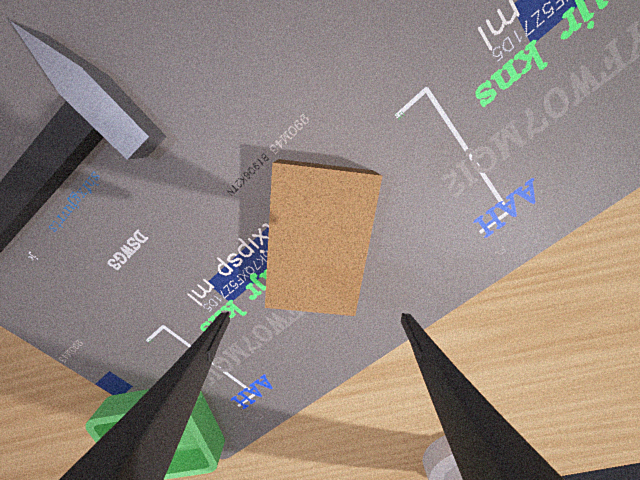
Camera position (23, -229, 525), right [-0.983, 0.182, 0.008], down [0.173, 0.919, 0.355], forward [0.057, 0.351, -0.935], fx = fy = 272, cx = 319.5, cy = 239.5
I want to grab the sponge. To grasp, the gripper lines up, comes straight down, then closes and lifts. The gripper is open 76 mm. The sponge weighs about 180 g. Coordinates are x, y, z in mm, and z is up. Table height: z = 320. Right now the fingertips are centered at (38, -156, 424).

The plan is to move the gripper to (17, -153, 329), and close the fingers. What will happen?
A finger hits the sponge on the way in.
